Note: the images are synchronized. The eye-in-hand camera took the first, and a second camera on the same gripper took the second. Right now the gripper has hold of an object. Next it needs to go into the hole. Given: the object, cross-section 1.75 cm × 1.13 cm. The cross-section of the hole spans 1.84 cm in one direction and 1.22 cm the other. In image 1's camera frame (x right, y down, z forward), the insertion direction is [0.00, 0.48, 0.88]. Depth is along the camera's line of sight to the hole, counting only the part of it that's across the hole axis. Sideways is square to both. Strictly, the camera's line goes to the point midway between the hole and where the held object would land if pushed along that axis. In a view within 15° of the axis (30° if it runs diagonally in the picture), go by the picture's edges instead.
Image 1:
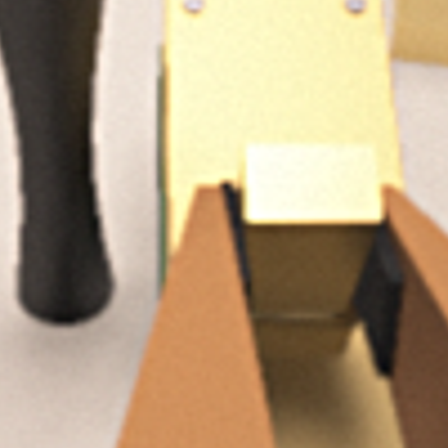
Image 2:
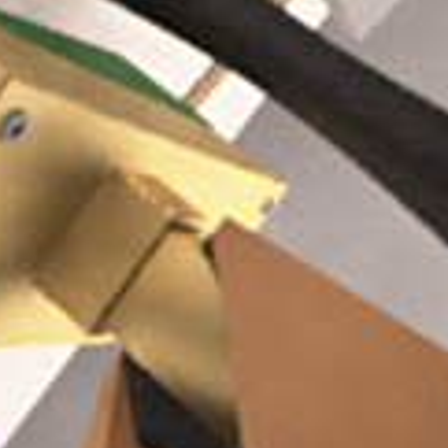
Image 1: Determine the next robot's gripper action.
It's lined up and straight, so push it straight in.
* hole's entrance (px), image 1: (283, 281)
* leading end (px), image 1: (285, 279)
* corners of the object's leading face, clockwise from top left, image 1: (228, 247), (337, 247), (343, 312), (231, 312)
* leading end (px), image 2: (151, 279)
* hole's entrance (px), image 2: (151, 277)
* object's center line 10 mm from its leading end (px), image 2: (201, 323)
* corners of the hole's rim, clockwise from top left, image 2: (172, 225), (202, 231), (132, 324), (97, 325)
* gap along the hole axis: 0.2 mm
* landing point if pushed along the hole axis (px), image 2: (150, 278)
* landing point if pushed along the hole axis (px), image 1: (285, 279)
